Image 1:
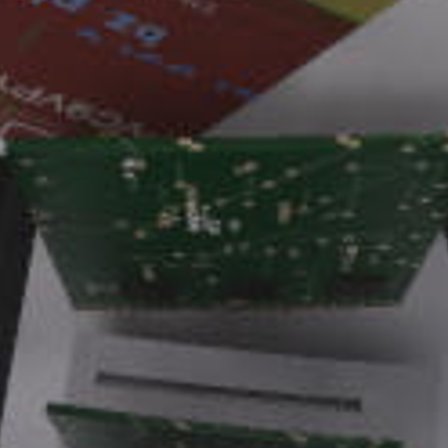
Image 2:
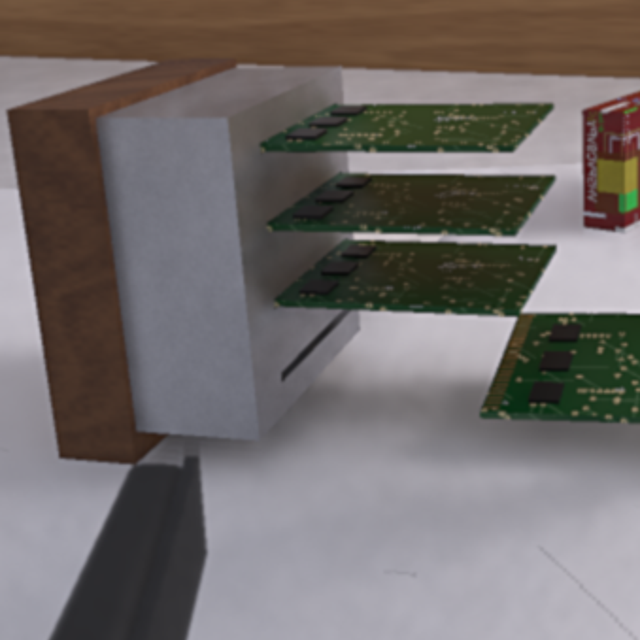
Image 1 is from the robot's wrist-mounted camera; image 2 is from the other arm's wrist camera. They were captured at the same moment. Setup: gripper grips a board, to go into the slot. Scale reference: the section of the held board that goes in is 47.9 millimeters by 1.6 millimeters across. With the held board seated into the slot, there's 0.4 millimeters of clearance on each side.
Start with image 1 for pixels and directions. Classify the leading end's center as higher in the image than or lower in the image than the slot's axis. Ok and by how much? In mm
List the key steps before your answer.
Leading end at (236, 306), slot at (228, 394)
Gap along the axis ≈ 44.6 mm
Pushed straight in, it lands at (229, 376)
Its miss has a component of 17.6 px toward the top of the picture
Scale that way ≈ 5.2 px/mm
Offset = 17.6 / 5.2 = 3.4 mm
Answer: higher, 3.4 mm
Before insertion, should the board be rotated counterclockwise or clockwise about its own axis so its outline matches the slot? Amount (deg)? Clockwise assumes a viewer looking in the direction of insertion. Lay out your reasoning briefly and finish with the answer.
Across its leading end, its midline runs from (77, 306) to (395, 301)
Matched to the slot, that would run from (79, 287) to (395, 320)
So it's rolled about 7° counterclockwise
Answer: clockwise, 7 deg
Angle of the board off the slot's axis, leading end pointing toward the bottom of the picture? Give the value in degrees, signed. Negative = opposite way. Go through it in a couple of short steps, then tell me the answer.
Leading end at (236, 306)
50 mm back along its center line: (244, 182)
If it were straight, that would be at (250, 167)
The difference has a component of 14.4 px toward the bottom of the picture
At about 8.57 px/mm, that's 14.4 / 8.57 = 1.7 mm
Its tail end leans asin(1.7 / 50) = 2° that way, so its leading end points toward the top of the picture
Answer: -2
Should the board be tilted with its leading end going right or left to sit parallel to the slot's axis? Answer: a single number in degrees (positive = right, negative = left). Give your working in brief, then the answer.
Leading end at (236, 306)
50 mm back along its center line: (244, 182)
If it were straight, that would be at (250, 167)
The difference has a component of 5.8 px left
At about 9.41 px/mm, that's 5.8 / 9.41 = 0.6 mm
Its tail end leans asin(0.6 / 50) = 1° that way, so its leading end points right
Answer: -1
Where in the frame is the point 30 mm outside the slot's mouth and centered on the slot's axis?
(233, 353)
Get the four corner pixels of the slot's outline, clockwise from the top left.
(97, 371), (361, 400), (360, 413), (95, 384)
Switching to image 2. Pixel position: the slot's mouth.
(319, 338)
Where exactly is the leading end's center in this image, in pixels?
(500, 361)
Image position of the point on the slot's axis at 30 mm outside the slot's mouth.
(439, 345)
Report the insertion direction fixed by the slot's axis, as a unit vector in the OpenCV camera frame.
[-0.96, -0.03, 0.28]
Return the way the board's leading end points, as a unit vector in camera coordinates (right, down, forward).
[-0.96, 0.01, 0.29]
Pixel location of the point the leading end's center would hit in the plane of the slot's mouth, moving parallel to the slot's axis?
(320, 351)
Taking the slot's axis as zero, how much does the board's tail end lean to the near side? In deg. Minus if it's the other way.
0
